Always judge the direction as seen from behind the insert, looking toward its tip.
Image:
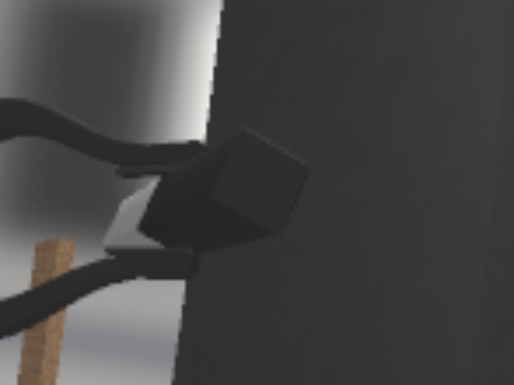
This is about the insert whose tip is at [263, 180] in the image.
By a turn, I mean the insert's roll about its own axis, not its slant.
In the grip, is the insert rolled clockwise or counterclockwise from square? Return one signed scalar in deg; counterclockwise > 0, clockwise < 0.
18
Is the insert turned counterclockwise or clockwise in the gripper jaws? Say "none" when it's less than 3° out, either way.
counterclockwise
